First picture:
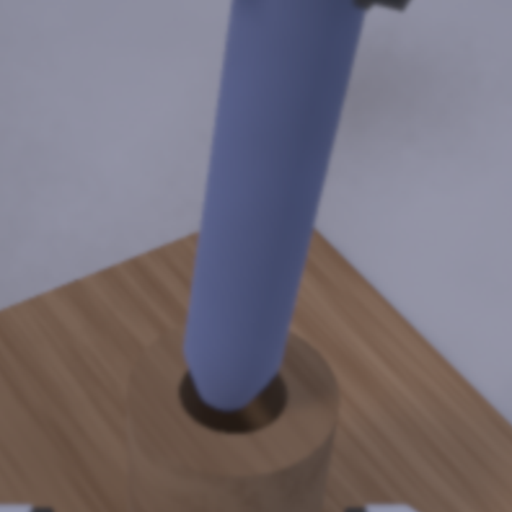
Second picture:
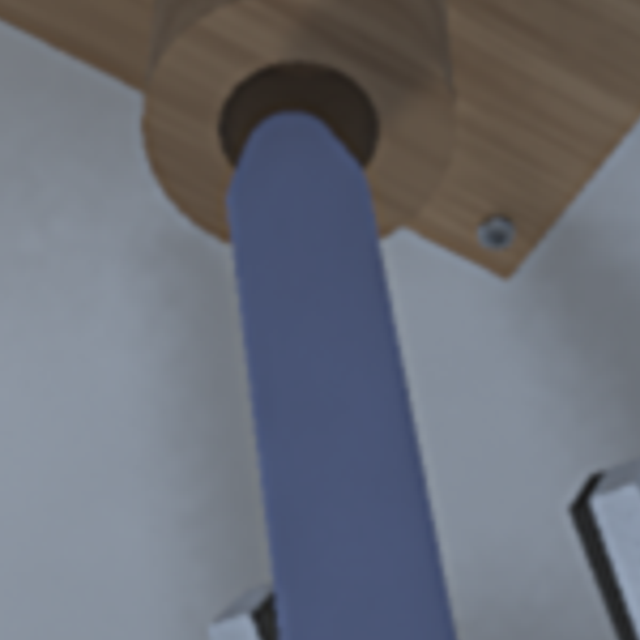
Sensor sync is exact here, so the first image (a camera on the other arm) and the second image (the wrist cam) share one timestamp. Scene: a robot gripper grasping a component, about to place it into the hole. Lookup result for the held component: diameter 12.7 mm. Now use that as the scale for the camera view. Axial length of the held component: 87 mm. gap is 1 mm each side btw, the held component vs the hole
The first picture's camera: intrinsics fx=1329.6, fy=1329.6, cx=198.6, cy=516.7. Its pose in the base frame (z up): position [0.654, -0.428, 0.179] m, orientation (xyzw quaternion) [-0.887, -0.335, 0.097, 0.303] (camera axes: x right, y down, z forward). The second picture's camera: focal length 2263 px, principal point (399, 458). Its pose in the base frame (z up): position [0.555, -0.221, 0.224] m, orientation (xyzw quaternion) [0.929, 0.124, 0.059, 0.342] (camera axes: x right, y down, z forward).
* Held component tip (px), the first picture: (226, 385)
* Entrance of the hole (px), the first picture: (233, 392)
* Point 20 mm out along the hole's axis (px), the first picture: (241, 282)
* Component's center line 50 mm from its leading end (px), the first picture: (281, 93)
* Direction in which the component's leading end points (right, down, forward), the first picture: [-0.10, 0.51, 0.86]
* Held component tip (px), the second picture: (290, 147)
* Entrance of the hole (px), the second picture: (299, 131)
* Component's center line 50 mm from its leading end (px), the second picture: (353, 545)
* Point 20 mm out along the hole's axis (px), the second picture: (296, 259)
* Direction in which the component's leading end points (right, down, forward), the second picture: [-0.13, -0.70, 0.70]
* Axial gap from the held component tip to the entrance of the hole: 1.6 mm
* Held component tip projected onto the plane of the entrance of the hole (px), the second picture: (290, 137)
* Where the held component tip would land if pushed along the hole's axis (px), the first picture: (225, 394)

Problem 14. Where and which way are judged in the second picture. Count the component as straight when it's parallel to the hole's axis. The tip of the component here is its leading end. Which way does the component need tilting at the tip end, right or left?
Right

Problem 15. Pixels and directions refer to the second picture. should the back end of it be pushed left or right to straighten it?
left

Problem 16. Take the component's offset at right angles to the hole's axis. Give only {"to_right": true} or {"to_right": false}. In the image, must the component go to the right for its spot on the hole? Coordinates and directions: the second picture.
{"to_right": true}

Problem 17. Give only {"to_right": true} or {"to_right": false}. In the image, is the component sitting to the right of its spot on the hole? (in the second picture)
{"to_right": false}

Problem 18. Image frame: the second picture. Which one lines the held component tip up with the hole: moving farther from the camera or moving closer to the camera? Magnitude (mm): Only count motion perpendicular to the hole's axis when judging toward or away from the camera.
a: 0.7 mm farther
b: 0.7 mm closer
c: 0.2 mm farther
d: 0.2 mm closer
b

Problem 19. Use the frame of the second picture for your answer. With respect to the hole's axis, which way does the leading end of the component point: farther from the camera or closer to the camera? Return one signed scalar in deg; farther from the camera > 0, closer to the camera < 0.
-4

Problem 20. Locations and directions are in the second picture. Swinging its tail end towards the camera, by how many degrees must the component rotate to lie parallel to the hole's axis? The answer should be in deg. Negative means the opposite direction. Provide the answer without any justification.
+4
